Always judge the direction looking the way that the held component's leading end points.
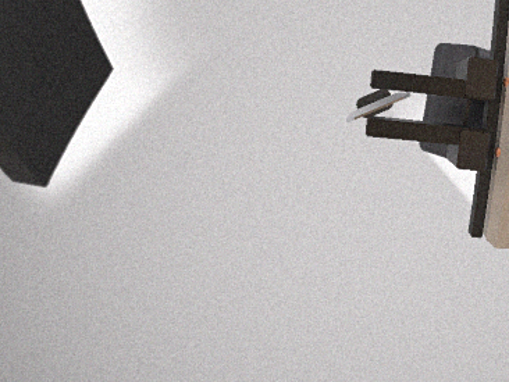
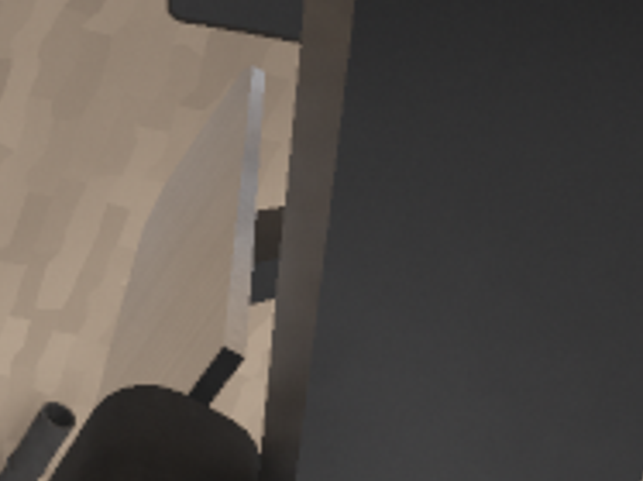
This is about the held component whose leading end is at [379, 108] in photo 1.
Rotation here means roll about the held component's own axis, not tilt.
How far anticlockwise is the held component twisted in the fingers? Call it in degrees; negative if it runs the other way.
-28.6
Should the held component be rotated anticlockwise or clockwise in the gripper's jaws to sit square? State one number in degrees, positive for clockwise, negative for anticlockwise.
-28.6
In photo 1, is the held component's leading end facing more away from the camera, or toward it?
Toward
